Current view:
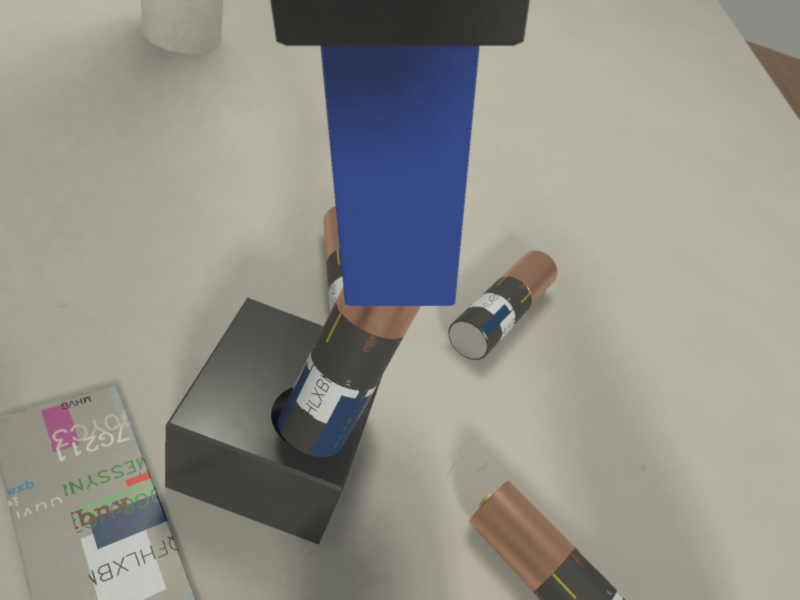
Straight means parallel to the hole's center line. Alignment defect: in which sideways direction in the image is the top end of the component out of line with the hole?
Right
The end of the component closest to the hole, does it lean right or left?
It leans left.
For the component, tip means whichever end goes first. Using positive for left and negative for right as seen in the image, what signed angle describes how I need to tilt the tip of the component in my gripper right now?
-8°
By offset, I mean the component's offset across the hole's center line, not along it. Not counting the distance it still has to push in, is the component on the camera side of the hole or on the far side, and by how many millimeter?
On the camera side, 6.6 mm.
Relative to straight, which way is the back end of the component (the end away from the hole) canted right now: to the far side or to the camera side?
Far side
